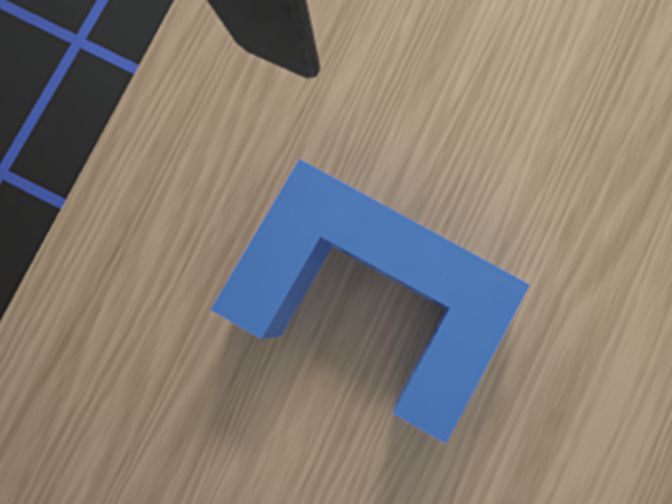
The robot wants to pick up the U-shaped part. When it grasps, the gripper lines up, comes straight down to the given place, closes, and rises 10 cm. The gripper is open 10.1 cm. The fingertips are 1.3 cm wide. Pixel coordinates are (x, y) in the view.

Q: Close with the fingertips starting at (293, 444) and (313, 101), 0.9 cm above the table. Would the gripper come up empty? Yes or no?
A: No
